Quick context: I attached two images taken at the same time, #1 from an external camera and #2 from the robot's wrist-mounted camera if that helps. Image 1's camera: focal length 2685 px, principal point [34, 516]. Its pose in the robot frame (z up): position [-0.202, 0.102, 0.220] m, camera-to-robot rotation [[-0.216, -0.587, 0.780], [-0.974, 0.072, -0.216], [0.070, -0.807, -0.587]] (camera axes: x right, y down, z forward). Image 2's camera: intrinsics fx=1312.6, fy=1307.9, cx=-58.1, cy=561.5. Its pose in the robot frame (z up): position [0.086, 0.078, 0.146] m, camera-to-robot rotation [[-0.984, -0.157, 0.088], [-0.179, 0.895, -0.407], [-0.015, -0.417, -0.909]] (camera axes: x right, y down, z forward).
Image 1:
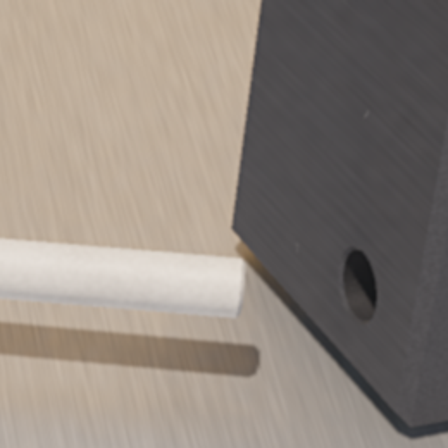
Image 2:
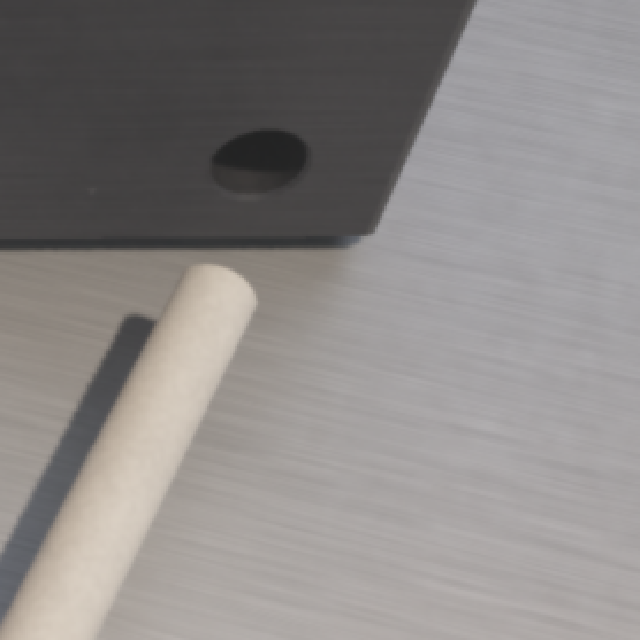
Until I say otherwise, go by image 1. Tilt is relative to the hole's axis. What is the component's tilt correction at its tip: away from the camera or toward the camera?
The tip needs 23° away from the camera.
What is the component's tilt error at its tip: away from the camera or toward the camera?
The tip is off by 23° toward the camera.
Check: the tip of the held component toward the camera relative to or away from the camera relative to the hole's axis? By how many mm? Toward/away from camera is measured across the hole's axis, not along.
away, 4 mm
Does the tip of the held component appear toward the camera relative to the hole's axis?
no
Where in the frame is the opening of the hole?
[357, 285]
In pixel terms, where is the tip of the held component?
[242, 288]
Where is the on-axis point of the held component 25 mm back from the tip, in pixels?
[46, 272]
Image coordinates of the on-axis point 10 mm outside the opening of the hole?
[287, 297]
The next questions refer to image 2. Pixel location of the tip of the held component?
[219, 288]
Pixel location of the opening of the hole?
[258, 166]
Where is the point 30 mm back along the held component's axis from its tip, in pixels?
[89, 549]
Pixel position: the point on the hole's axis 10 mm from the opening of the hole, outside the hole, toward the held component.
[268, 249]
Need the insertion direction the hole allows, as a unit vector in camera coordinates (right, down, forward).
[0.00, -0.91, 0.42]
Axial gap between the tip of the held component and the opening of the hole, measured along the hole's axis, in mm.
14 mm
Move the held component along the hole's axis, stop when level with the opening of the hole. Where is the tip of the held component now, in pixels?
[207, 173]
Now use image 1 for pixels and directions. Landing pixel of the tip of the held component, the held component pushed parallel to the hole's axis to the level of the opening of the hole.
[338, 273]
